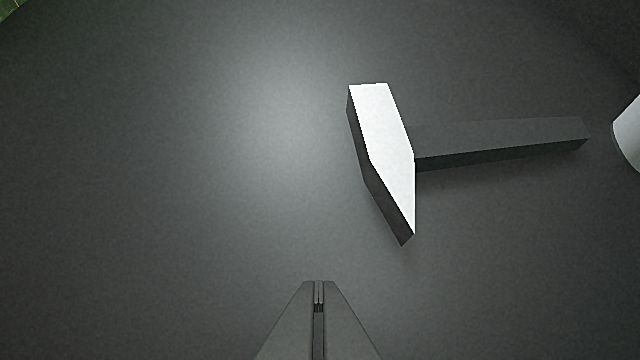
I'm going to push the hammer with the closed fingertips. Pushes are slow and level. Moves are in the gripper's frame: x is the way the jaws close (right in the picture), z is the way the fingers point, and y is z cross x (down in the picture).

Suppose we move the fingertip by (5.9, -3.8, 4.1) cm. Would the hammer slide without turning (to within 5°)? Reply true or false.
false

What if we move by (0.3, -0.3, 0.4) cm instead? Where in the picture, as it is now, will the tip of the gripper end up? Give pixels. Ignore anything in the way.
(325, 275)

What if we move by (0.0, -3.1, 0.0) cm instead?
(319, 229)

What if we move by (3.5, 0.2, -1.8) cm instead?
(396, 310)

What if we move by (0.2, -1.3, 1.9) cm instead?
(322, 242)
